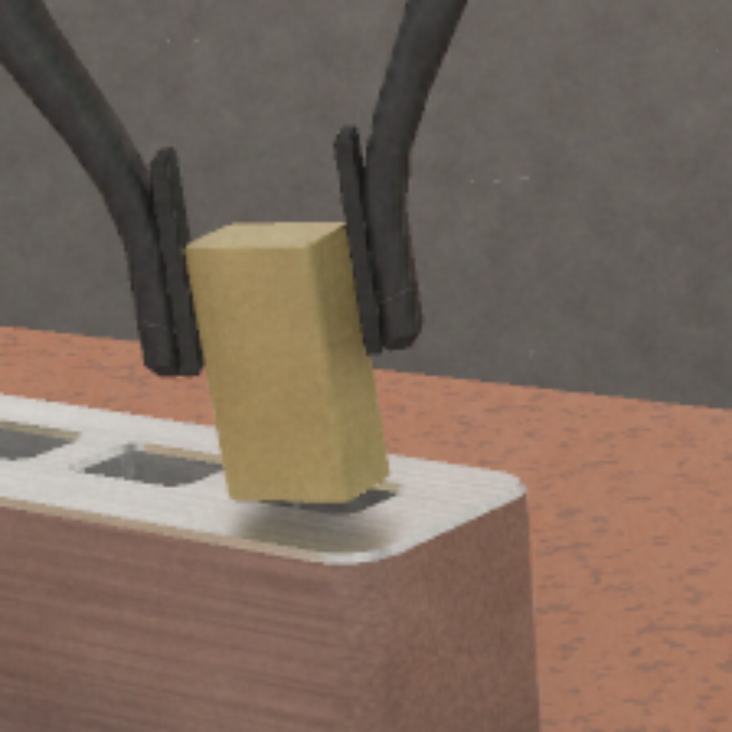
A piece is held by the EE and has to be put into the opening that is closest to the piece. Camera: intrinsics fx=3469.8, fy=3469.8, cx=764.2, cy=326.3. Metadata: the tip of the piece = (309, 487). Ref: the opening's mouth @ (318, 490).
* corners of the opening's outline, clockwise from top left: (229, 494), (291, 468), (407, 487), (346, 514)
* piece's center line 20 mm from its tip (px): (285, 345)
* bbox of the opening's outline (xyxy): [229, 468, 407, 514]
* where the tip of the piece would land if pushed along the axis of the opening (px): (311, 505)
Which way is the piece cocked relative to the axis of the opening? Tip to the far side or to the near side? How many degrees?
0°
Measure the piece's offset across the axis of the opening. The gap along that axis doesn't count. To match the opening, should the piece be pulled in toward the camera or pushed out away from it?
Pushed out
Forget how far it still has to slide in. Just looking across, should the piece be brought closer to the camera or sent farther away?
farther away
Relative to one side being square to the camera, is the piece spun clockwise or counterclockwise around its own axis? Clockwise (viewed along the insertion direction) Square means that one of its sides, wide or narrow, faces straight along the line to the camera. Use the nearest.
clockwise
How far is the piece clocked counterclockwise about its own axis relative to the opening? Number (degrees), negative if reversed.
8
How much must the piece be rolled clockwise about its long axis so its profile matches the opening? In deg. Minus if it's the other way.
8
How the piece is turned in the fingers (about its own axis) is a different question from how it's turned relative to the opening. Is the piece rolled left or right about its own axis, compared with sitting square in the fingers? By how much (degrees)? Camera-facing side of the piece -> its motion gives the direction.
left, 26°
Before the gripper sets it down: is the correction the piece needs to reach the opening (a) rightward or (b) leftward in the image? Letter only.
a
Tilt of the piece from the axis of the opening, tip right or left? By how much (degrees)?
right, 5°
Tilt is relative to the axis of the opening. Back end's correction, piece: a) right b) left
a
